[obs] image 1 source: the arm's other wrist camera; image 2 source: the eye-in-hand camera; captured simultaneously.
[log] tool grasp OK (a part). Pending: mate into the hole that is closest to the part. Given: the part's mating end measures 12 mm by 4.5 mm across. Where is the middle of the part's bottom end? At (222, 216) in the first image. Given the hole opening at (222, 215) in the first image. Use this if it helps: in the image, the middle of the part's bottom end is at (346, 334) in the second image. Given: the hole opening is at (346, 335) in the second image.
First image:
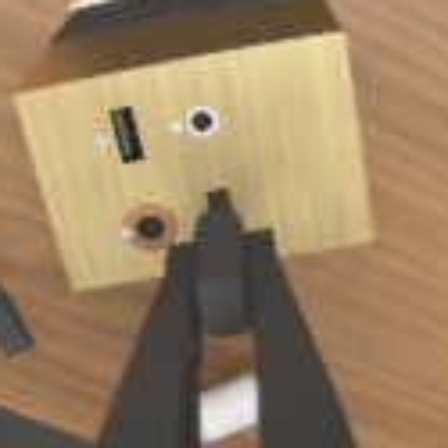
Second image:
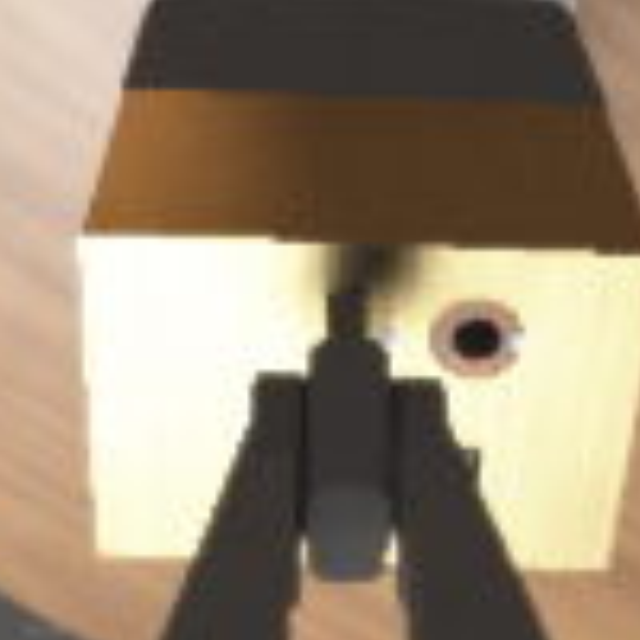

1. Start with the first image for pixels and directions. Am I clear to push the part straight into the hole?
Yes. It's lined up and straight, so push it straight in.
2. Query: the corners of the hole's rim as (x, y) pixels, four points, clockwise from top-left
(205, 191), (228, 187), (238, 238), (216, 242)
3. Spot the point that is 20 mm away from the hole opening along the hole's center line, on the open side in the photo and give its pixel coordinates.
(222, 257)
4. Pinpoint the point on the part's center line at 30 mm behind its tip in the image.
(222, 283)
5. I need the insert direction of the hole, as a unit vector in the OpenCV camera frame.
[0.02, -0.48, 0.88]
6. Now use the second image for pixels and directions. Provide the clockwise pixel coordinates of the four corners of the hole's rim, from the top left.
(327, 290), (369, 291), (364, 378), (323, 377)
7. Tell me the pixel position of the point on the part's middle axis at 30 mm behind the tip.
(348, 481)
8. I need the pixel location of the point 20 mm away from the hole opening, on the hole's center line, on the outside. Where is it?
(347, 428)
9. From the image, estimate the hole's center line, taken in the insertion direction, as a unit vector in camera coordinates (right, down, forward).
[0.01, -0.57, 0.82]
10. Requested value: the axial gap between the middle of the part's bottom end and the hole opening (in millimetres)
0.2 mm
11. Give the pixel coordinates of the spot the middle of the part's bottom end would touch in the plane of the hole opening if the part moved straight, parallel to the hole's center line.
(346, 333)
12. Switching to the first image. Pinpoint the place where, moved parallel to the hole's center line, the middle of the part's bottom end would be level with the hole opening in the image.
(222, 216)
